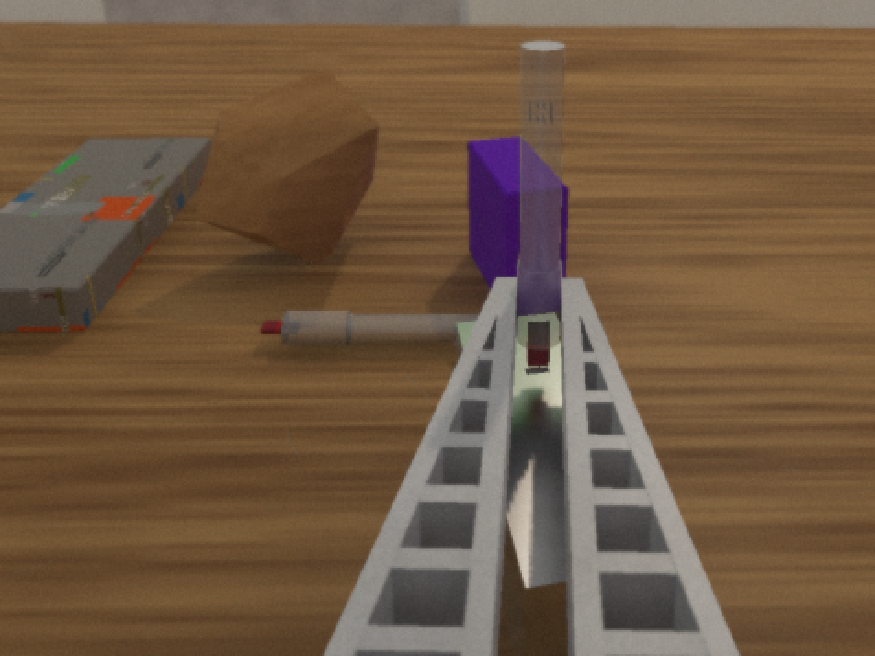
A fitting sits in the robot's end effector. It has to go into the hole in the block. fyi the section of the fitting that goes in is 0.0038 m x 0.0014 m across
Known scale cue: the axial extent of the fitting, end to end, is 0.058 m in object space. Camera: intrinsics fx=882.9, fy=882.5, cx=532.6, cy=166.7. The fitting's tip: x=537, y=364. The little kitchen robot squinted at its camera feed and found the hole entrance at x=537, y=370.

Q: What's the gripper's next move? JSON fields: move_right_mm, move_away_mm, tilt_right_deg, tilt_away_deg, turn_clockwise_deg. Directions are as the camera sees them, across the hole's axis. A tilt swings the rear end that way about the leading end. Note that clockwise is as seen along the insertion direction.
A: {"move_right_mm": -0.1, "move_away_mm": 2.9, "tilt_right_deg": 0, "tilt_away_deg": 0, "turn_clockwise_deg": -5}

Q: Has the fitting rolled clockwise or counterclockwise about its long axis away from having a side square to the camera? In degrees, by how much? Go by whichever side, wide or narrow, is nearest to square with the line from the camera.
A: Hard to tell from this view: probably between 1° clockwise and 35° counterclockwise. A closer look or another angle would help.

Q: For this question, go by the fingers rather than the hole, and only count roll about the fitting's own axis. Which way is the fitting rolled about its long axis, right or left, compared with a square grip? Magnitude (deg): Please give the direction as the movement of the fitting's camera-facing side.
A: Can't tell exactly from this view: probably between 17° left and 19° right. I'd look again from closer, or from another side.
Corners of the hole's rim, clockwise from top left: x=525, y=368, x=547, y=366, x=549, y=371, x=527, y=374
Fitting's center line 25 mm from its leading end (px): x=540, y=237
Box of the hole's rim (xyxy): [525, 366, 549, 374]
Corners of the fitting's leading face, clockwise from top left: x=526, y=362, x=548, y=361, x=549, y=365, x=527, y=366
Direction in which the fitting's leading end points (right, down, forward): [-0.01, 0.93, 0.36]
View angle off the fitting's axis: 57°
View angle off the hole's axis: 56°
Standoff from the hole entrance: 3 mm
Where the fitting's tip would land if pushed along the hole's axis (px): x=537, y=379
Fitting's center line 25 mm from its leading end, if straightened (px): x=540, y=237
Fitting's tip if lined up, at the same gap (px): x=537, y=355
